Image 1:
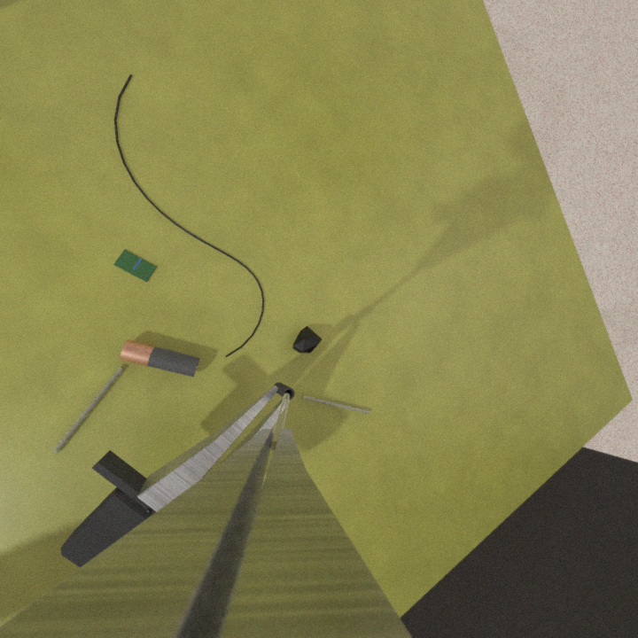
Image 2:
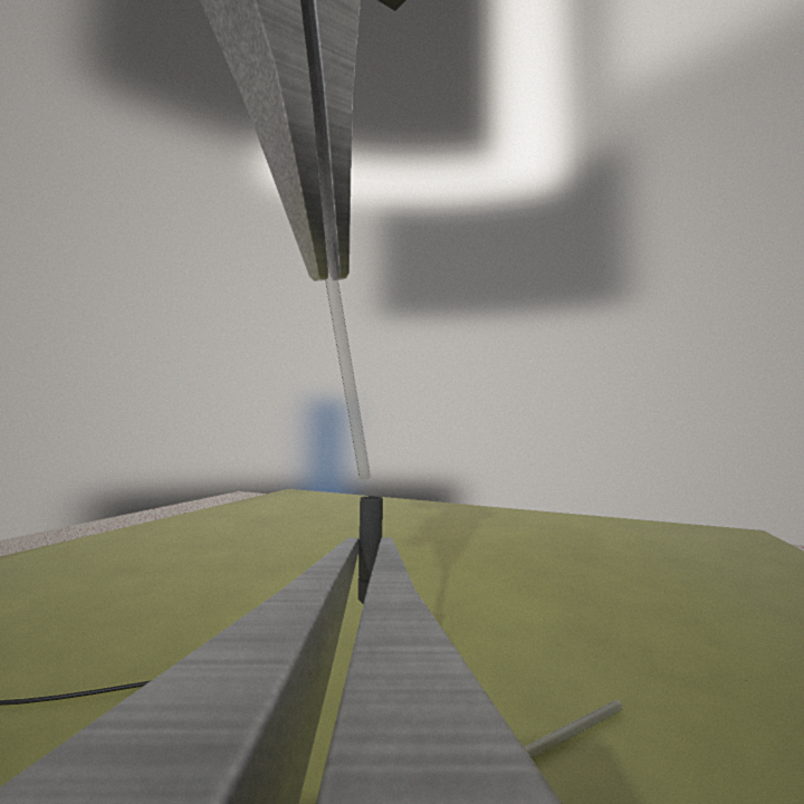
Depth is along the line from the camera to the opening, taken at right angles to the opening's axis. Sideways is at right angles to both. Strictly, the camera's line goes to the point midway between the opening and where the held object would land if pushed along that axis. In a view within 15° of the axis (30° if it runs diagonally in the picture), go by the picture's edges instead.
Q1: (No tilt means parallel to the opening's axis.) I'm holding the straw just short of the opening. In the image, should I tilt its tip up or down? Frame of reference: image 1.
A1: Down

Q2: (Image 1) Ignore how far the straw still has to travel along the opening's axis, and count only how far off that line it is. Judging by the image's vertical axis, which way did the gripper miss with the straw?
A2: Down

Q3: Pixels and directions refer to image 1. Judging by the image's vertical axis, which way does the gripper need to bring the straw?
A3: Up

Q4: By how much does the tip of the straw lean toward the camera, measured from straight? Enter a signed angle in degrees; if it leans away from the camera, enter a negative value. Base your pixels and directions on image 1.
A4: -12°

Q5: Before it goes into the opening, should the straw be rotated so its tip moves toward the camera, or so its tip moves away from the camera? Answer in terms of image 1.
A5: It should be rotated so its tip moves toward the camera.

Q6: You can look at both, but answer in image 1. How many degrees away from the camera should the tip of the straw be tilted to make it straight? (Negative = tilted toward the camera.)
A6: -12°

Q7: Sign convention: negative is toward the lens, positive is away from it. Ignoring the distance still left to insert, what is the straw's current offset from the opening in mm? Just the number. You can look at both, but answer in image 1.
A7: -3.0
